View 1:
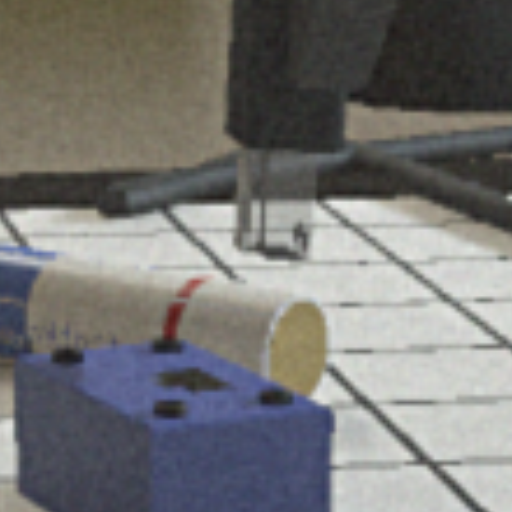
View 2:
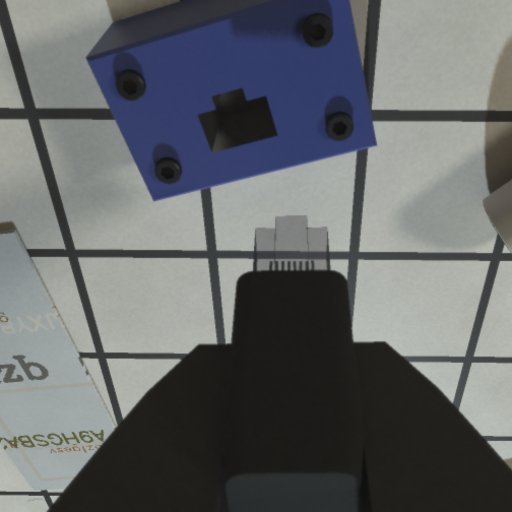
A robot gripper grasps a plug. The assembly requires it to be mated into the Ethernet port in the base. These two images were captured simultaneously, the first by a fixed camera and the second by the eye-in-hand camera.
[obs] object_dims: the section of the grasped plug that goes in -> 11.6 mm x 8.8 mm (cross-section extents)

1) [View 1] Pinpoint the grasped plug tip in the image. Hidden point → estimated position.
[276, 252]
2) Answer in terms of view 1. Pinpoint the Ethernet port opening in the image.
[194, 380]
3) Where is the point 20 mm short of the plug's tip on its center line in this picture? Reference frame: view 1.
[285, 107]
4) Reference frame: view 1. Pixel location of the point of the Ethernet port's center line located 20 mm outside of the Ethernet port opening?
[194, 233]
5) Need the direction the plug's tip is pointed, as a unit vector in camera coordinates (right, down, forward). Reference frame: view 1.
[-0.04, 0.99, 0.11]
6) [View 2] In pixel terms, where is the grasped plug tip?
[291, 243]
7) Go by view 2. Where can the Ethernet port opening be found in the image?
[238, 125]
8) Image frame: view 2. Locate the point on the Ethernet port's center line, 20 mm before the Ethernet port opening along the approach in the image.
[227, 182]
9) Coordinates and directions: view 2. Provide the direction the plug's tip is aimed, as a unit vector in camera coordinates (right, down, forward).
[0.00, -0.72, 0.69]
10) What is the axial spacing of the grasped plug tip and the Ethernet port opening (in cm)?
1.51 cm
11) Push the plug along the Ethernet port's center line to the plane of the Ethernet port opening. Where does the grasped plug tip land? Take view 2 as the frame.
[292, 197]
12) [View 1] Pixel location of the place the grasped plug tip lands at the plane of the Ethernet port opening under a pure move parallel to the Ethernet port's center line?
[276, 359]
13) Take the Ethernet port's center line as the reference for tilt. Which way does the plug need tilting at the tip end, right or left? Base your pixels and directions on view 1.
Right
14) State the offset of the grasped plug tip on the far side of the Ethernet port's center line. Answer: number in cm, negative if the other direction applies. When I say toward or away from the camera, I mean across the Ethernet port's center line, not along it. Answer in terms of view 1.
1.20
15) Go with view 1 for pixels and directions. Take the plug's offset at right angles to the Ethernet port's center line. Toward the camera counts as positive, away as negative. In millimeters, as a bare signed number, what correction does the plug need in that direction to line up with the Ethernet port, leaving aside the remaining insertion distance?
12.0
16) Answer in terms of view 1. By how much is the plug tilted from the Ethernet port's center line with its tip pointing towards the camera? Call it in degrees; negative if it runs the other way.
1.8
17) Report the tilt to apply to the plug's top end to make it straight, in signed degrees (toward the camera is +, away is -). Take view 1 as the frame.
+1.8°
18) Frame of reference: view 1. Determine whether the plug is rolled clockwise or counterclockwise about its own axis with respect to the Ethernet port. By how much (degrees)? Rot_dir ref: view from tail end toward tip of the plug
clockwise, 14.8 degrees
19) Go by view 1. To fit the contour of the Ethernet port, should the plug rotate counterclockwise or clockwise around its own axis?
counterclockwise
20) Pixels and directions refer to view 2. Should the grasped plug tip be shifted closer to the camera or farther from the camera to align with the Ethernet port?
closer
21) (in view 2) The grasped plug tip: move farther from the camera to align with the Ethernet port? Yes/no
no
